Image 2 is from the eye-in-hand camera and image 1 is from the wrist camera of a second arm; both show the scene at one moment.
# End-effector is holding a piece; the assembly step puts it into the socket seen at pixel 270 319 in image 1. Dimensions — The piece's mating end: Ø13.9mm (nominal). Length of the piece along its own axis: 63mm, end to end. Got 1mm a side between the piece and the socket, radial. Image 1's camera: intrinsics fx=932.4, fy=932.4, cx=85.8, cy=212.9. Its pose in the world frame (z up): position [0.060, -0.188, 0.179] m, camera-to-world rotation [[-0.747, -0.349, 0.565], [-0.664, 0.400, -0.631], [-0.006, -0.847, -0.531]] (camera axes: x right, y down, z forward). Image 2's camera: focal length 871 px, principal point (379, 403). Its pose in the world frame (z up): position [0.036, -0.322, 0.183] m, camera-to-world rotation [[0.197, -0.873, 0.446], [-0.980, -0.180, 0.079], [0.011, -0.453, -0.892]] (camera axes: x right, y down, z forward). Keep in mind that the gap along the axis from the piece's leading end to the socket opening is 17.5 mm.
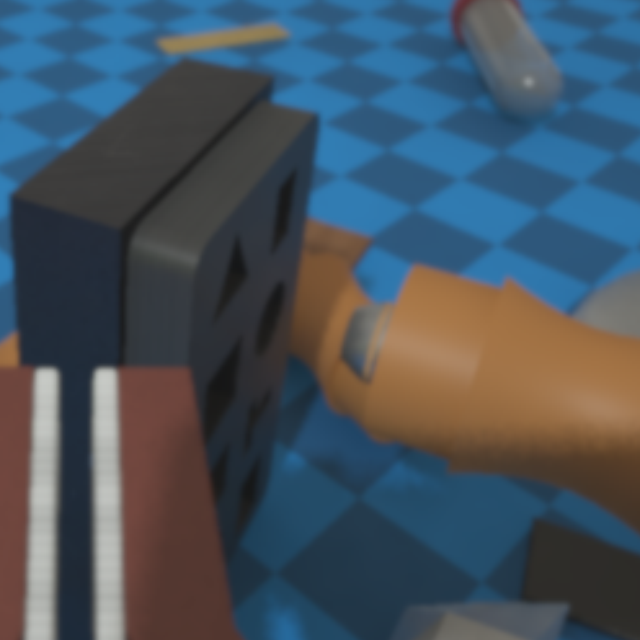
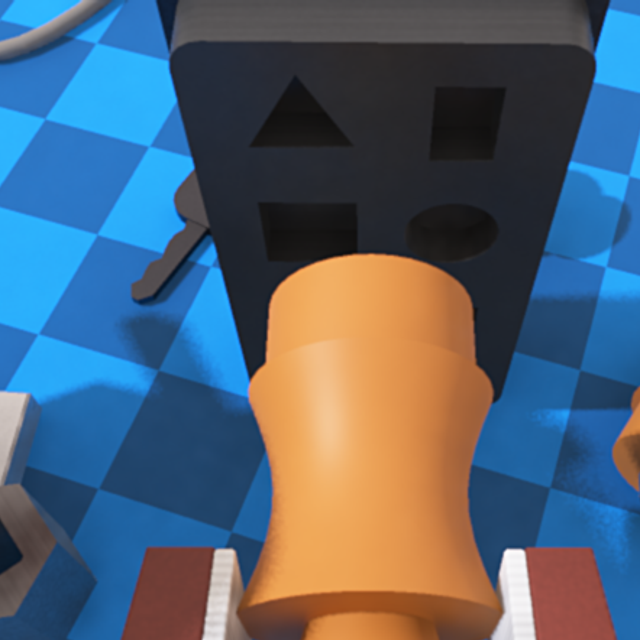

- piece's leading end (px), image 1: (349, 333)
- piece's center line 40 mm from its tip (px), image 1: (614, 419)
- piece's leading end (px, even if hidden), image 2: (371, 274)
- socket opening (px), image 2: (451, 234)
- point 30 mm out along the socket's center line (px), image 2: (458, 393)
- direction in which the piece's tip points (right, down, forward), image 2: [0.00, -0.89, 0.45]
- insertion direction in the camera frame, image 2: [0.00, -0.89, 0.45]
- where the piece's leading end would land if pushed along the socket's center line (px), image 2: (371, 180)
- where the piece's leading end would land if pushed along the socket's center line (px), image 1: (250, 301)

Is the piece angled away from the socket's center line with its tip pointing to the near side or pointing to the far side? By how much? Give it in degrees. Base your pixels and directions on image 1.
0 deg

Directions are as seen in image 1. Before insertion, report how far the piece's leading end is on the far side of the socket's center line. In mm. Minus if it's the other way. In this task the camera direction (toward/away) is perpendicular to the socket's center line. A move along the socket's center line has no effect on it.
-18.6

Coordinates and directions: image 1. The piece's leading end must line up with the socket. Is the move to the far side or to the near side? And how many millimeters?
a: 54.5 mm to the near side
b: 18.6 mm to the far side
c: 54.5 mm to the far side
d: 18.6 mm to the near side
b
